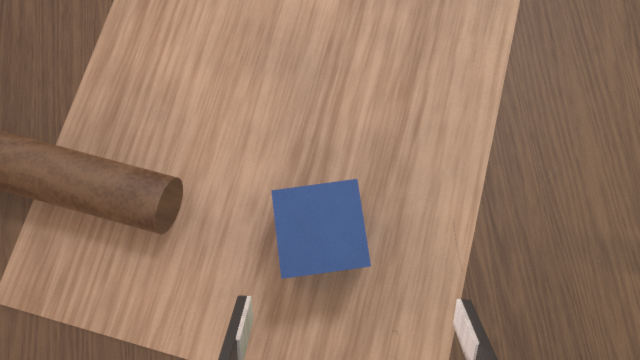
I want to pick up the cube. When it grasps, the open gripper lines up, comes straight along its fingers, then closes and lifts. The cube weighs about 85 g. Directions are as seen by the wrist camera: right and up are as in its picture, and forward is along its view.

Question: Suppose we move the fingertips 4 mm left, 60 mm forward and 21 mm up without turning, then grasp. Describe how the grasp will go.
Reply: It's held firmly, and lifts cleanly.

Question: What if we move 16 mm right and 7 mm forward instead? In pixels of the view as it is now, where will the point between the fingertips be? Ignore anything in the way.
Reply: [392, 304]

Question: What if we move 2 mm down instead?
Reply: [353, 315]

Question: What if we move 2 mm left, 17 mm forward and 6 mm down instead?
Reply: [345, 313]
